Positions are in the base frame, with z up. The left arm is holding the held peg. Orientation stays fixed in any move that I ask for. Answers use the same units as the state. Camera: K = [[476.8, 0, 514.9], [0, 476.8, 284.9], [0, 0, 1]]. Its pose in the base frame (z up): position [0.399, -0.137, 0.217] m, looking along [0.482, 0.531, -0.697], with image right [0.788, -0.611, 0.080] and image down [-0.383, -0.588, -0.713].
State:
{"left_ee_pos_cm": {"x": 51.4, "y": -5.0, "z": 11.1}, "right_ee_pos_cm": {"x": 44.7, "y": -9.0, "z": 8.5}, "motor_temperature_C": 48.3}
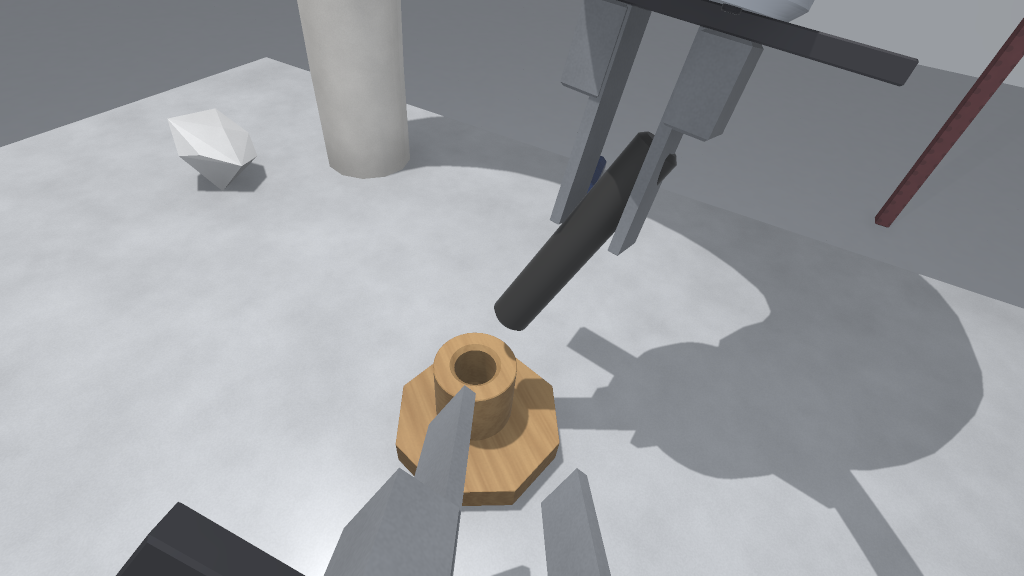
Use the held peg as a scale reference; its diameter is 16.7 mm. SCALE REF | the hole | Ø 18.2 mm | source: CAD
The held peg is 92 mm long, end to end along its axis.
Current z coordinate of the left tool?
11.1 cm
